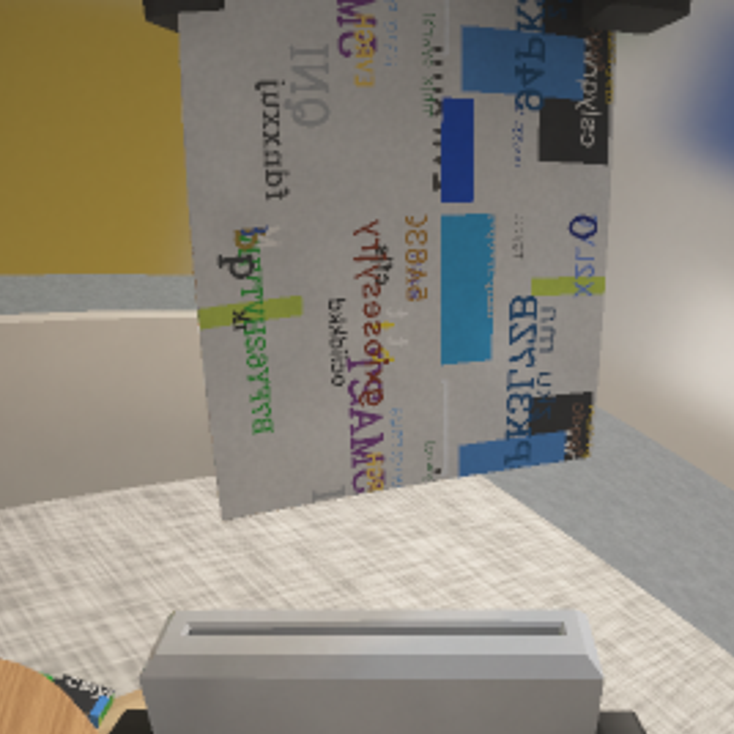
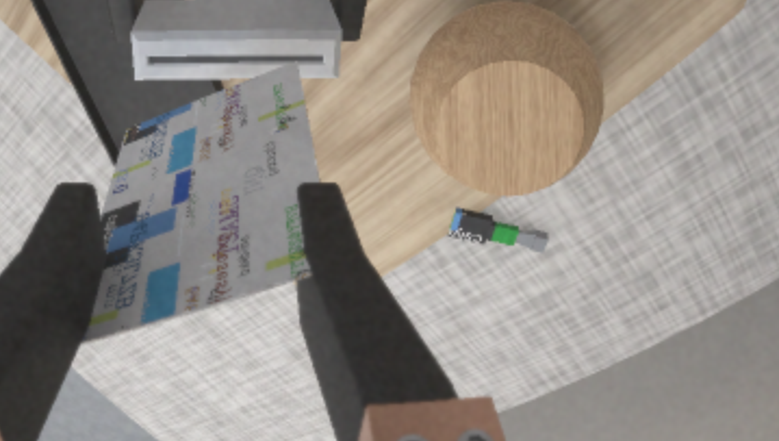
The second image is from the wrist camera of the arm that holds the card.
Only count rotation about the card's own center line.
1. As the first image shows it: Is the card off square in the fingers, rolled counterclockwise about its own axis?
Yes
